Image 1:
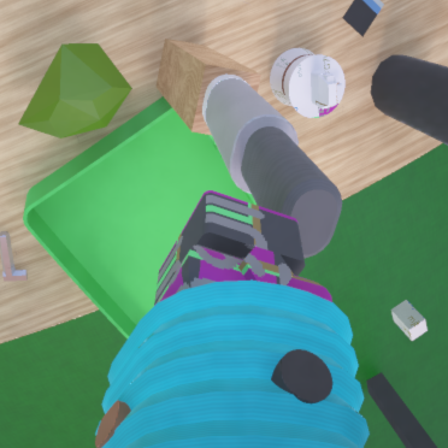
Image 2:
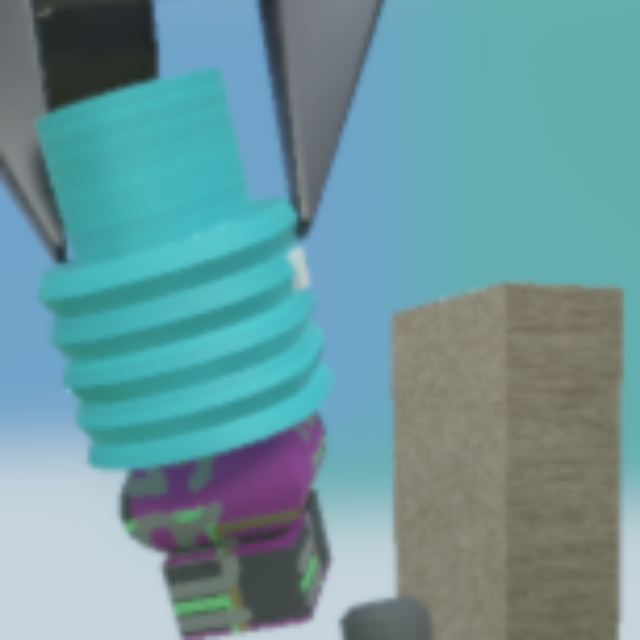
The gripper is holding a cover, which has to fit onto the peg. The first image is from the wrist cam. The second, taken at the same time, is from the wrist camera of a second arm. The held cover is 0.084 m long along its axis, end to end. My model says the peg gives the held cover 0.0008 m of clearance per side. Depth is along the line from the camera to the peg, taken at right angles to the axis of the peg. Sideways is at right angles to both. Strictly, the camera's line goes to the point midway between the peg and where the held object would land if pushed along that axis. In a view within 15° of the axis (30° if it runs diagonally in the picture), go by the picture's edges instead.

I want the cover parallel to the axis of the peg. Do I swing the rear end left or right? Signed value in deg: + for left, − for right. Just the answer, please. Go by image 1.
-13
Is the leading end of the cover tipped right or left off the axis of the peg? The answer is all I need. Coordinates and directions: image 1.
right
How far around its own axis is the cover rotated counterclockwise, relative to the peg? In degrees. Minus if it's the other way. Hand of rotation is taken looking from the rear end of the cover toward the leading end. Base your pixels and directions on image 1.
-10
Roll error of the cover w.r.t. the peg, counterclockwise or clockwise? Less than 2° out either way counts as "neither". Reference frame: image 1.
clockwise
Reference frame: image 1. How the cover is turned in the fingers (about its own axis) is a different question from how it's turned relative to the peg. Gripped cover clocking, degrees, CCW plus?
-22°
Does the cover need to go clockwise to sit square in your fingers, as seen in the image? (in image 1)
No
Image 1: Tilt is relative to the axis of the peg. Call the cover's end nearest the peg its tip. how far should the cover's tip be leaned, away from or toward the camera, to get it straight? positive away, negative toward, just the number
+11°
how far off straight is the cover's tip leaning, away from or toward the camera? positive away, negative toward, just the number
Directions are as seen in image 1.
-11°
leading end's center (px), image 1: (225, 248)
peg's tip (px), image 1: (311, 223)
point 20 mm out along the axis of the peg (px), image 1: (337, 262)
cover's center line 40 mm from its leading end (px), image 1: (224, 399)
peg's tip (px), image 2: (381, 603)
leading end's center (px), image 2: (259, 599)
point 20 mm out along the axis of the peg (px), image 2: (363, 493)
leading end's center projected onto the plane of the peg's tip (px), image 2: (264, 626)
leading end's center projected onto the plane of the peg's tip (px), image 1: (223, 238)
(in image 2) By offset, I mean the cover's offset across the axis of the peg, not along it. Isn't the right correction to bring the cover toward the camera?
No
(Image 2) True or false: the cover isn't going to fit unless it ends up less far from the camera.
False
